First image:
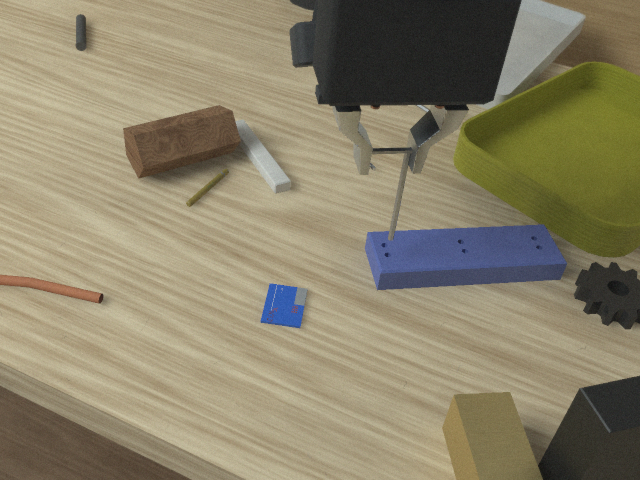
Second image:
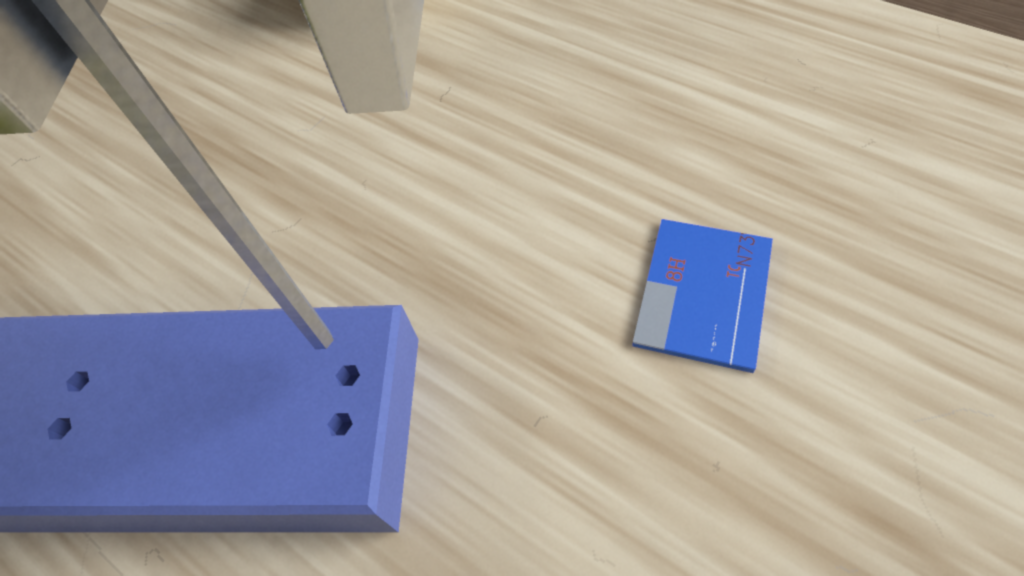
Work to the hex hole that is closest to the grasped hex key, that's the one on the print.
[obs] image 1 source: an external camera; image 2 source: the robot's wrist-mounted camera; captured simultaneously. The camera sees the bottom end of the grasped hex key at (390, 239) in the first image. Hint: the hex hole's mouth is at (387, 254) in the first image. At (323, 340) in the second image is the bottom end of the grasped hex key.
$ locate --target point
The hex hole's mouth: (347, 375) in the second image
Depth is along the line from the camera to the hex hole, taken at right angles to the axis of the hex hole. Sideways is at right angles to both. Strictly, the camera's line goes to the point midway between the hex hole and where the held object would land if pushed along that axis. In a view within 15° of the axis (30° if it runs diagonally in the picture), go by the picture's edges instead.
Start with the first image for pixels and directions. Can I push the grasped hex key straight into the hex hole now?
Yes. It's lined up and straight, so push it straight in.
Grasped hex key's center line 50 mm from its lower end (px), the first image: (403, 174)
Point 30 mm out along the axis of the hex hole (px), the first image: (394, 219)
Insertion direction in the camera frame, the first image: [-0.08, 0.74, 0.66]
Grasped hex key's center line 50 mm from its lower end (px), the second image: (147, 112)
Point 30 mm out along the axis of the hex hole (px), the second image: (281, 290)
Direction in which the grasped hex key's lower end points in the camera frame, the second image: [0.09, 0.51, 0.86]
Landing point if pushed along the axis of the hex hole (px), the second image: (349, 374)
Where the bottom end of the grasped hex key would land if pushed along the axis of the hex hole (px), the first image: (387, 255)
